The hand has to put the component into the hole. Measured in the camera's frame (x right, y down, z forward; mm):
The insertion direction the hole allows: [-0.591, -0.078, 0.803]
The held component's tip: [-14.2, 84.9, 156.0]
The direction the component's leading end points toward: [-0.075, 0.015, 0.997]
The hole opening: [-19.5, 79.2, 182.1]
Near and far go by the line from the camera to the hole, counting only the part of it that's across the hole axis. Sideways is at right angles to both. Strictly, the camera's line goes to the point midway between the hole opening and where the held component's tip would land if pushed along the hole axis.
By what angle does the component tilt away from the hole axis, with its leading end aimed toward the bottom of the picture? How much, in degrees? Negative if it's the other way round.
-19
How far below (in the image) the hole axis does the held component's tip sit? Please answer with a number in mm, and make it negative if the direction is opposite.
11
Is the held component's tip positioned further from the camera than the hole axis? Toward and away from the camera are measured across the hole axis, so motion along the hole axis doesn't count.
no
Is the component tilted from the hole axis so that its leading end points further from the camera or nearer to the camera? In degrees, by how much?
further, 26°
